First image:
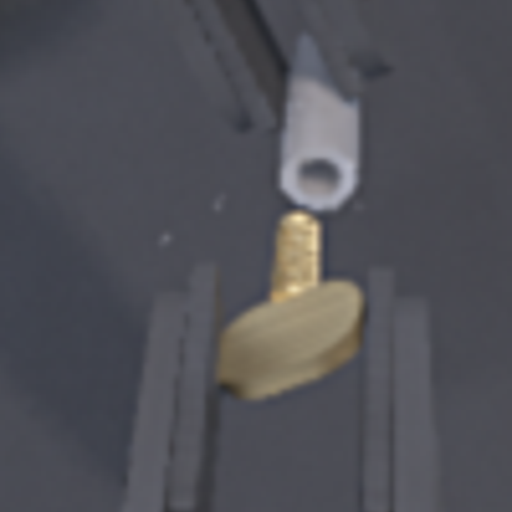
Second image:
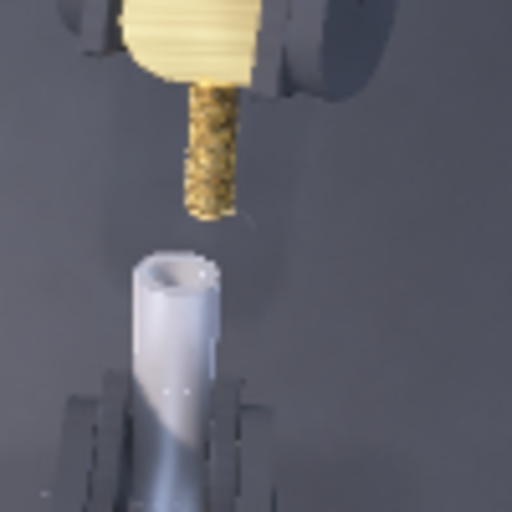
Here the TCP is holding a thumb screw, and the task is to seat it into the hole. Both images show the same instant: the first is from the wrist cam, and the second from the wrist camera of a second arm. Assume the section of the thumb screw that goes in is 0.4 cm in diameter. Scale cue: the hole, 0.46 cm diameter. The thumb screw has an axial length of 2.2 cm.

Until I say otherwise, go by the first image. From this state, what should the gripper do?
Shift the thumb screw 1.6 mm right and 2.2 mm towards the camera. Then guide it straight in.
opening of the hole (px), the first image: [318, 178]
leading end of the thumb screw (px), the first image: [298, 230]
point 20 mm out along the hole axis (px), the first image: [311, 304]
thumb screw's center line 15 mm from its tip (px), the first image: [291, 326]
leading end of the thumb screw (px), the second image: [209, 208]
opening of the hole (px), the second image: [176, 273]
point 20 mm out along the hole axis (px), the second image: [184, 55]
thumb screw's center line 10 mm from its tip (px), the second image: [214, 99]
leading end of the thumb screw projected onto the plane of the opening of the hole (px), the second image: [207, 268]
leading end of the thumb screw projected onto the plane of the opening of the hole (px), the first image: [300, 196]
